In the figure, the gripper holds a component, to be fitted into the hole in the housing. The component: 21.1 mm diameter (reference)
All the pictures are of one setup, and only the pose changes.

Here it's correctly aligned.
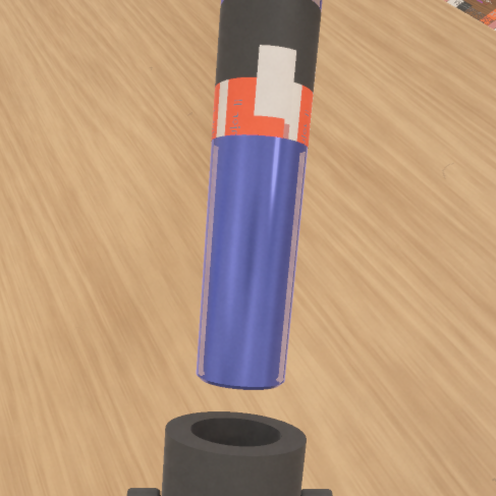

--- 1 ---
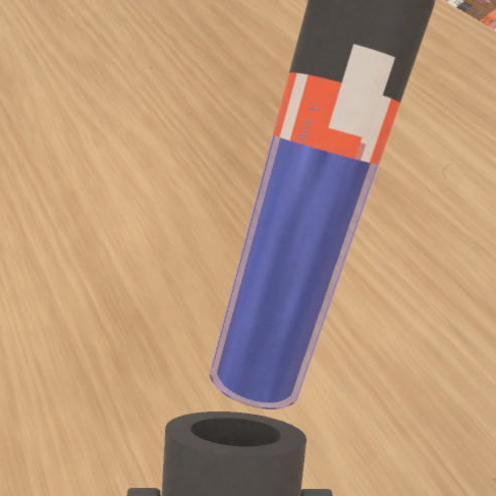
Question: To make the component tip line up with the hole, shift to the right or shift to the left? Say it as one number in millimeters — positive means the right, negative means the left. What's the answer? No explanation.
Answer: -3
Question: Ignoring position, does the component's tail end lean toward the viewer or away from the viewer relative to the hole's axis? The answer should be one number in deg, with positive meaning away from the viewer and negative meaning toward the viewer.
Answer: -13
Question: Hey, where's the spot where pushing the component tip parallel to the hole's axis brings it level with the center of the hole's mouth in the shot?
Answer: (248, 437)
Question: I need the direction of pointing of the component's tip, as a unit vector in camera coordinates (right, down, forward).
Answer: [-0.25, 0.88, 0.41]
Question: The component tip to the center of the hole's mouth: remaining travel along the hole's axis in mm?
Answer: 12 mm

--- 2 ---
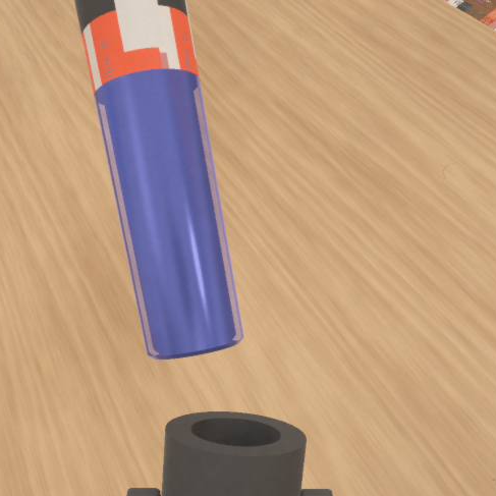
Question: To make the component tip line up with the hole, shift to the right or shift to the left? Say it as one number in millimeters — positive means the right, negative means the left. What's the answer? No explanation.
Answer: 10
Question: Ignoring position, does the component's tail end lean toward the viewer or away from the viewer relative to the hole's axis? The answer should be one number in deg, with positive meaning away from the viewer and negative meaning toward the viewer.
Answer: 2
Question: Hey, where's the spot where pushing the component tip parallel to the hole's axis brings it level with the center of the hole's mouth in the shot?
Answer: (190, 443)
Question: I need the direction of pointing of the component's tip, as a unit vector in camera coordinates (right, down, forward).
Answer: [0.17, 0.97, 0.17]
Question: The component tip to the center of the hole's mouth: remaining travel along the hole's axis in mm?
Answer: 21 mm

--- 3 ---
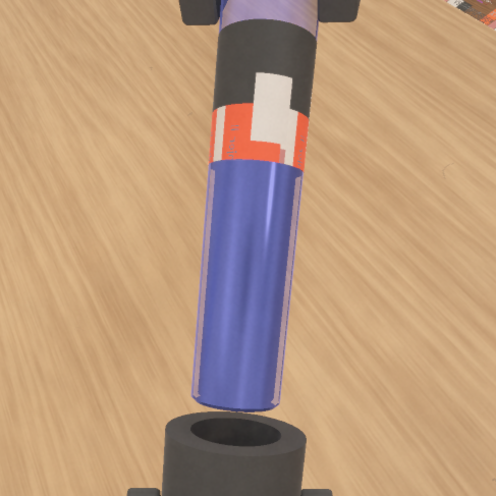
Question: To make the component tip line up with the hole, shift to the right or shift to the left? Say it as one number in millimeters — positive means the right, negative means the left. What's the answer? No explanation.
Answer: 1
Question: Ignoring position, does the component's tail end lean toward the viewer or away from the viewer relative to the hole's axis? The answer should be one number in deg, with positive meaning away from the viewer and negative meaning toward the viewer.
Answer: 2
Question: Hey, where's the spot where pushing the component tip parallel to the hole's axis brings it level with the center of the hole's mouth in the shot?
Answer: (232, 433)
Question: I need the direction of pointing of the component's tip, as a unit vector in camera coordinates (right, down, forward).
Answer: [-0.09, 0.98, 0.16]
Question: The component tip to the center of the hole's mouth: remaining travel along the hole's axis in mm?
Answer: 8 mm

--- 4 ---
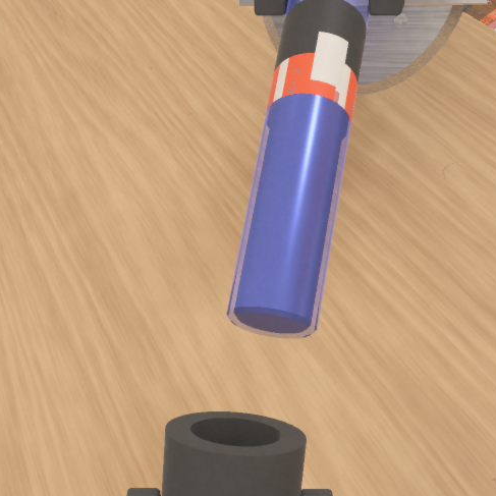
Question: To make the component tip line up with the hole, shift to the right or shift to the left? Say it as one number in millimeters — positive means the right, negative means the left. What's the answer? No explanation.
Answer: -6
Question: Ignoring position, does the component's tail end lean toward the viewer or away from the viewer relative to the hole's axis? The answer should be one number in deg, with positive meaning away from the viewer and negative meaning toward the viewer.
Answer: 22
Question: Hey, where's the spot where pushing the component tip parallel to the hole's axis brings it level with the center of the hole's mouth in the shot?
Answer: (260, 435)
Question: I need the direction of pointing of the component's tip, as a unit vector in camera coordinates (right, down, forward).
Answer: [-0.19, 0.97, -0.18]
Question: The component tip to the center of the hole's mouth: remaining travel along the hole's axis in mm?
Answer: 26 mm

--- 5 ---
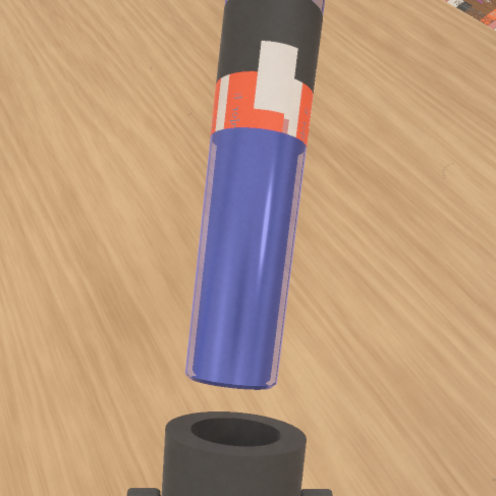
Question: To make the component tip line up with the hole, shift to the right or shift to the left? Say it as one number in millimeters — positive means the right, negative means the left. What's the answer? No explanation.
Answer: 2
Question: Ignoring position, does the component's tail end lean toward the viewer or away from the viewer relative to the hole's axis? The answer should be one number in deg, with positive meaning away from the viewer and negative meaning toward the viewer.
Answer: 5
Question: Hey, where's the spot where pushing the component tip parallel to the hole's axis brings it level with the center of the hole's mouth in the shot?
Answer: (226, 437)
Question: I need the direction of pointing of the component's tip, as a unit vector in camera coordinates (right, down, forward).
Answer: [-0.11, 0.99, 0.11]
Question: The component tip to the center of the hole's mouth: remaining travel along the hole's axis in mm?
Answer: 13 mm
